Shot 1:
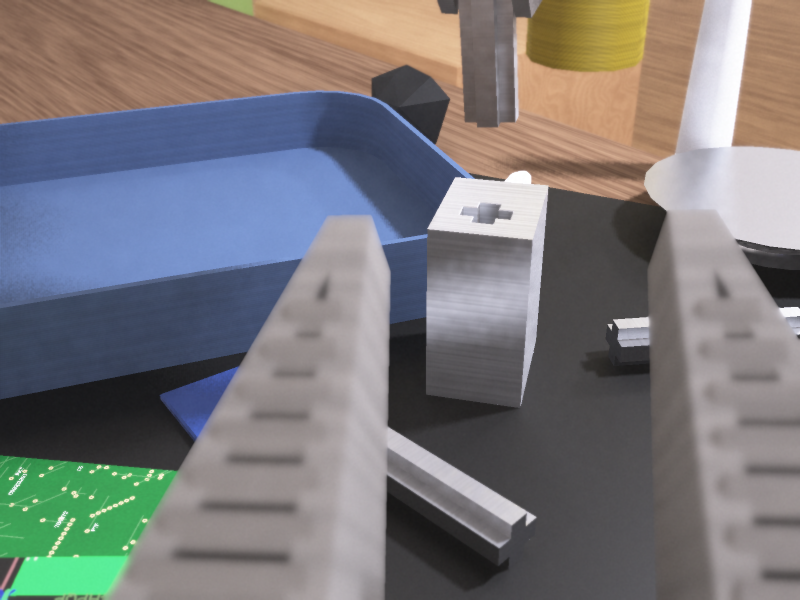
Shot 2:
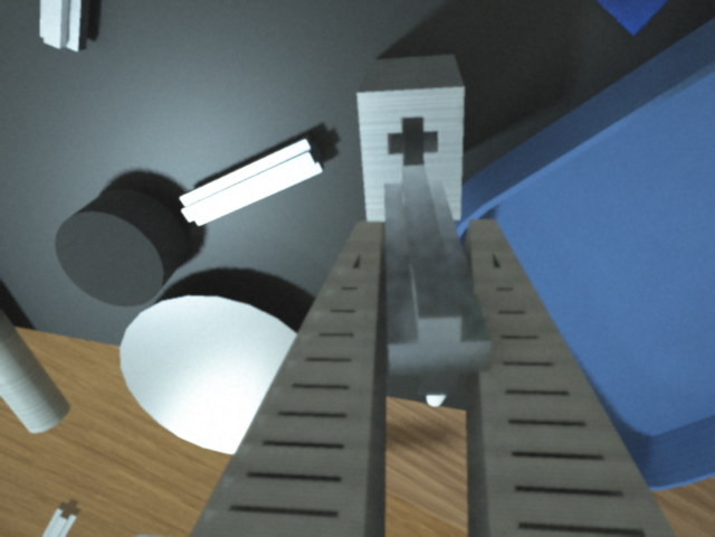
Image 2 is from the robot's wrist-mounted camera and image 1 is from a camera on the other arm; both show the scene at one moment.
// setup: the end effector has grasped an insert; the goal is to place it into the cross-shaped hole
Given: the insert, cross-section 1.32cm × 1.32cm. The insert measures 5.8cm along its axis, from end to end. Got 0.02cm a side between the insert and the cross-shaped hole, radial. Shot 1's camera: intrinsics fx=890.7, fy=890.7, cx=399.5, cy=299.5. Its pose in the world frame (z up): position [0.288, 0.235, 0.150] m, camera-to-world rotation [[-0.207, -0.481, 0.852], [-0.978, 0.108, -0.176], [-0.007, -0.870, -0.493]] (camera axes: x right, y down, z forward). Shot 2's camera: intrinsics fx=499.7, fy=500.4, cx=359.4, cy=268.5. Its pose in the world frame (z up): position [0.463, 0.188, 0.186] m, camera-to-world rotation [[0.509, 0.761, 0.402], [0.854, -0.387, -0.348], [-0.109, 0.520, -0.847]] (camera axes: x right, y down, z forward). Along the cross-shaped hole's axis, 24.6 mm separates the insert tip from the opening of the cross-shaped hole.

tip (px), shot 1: [491, 119]
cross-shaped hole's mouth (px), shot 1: [486, 212]
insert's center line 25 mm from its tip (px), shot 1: [488, 20]
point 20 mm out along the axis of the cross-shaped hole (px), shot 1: [489, 141]
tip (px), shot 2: [412, 193]
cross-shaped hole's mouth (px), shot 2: [413, 143]
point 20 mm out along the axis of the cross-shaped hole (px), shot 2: [411, 169]
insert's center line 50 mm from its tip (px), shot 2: [433, 320]
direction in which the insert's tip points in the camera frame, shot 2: [0.03, -0.50, 0.86]
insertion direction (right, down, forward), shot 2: [0.11, -0.52, 0.85]
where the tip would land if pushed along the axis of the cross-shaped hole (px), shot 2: [414, 157]
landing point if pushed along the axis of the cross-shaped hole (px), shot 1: [487, 206]
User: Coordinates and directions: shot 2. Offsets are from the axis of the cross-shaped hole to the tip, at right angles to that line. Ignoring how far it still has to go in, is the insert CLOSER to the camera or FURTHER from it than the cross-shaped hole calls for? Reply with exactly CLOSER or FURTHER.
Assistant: FURTHER
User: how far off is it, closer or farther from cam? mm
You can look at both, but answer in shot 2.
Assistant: farther, 4.1 mm
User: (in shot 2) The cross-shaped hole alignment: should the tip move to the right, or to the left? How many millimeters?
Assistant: left, 0.6 mm
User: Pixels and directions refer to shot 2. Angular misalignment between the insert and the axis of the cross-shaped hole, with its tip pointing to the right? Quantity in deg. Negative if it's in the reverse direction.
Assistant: -4
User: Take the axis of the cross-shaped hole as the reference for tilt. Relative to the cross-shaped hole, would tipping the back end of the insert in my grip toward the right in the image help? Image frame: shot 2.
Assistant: No
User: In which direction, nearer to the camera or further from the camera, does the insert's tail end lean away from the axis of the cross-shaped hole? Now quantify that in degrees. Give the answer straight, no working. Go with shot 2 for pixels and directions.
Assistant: nearer, 1°
